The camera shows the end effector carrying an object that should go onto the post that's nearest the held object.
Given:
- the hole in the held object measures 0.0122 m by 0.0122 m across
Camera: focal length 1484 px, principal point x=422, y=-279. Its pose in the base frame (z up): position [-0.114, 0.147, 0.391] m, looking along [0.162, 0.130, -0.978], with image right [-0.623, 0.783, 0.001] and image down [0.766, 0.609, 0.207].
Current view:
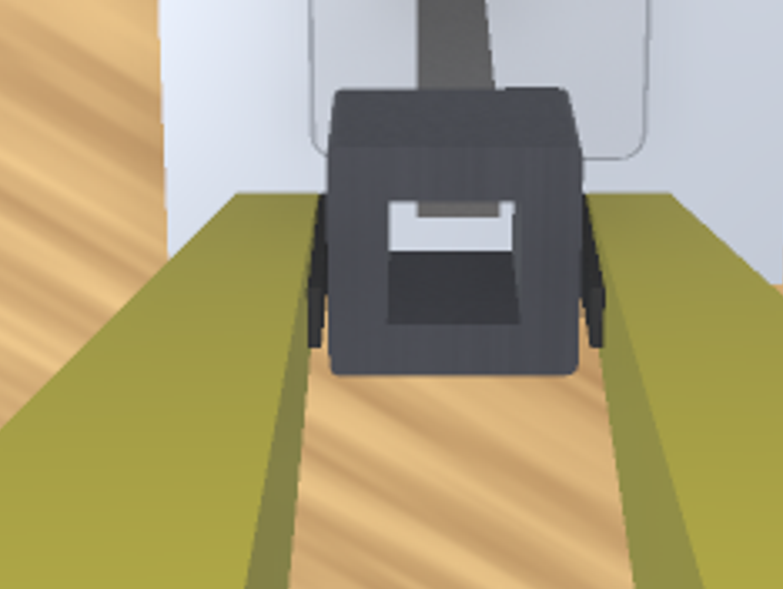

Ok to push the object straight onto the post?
Yes. It's lined up and straight, so slide it straight on.
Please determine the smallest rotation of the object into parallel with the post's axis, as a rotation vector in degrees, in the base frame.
[0, 0, 0]
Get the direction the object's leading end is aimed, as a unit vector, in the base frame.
[0.00, 0.00, -1.00]
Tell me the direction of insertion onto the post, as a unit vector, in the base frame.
[0.00, 0.00, -1.00]
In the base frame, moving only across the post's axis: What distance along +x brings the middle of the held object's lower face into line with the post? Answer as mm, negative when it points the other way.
0
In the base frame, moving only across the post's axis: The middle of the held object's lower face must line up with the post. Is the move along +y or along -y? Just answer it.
+y
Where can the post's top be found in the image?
x=458, y=178
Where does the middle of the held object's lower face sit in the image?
x=451, y=194
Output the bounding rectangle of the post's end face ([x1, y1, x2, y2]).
[415, 139, 500, 217]
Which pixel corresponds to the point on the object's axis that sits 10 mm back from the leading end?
x=453, y=251
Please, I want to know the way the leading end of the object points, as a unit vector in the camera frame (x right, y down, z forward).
[-0.01, -0.21, 0.98]
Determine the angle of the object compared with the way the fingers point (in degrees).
0 deg
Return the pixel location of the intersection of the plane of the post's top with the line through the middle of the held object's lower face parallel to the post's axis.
x=450, y=175
